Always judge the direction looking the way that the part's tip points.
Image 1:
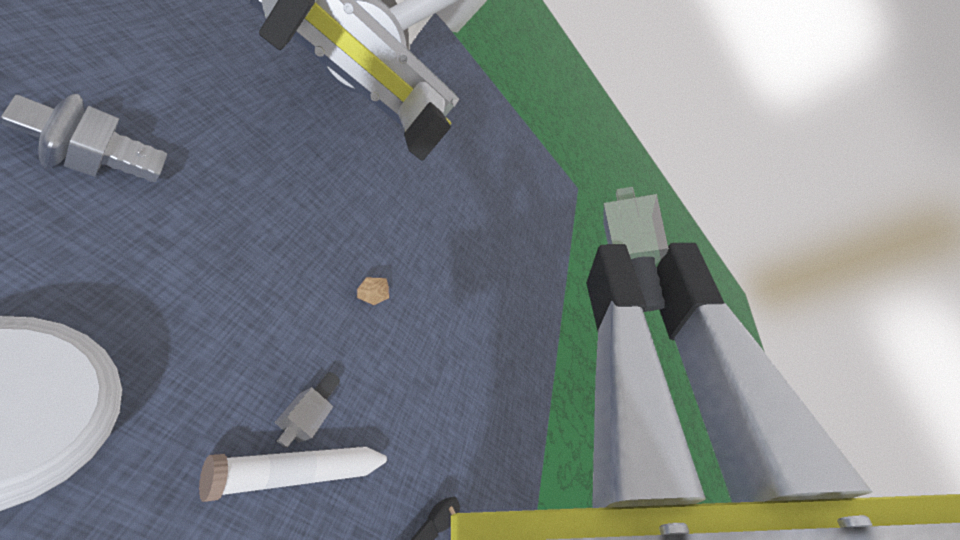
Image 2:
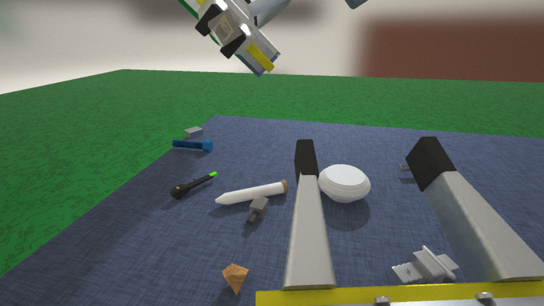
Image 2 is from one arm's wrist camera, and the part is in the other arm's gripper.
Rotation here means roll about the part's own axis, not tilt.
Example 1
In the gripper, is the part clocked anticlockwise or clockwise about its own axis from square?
Anticlockwise
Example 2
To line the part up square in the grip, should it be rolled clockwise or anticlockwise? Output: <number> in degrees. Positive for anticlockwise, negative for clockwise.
-16
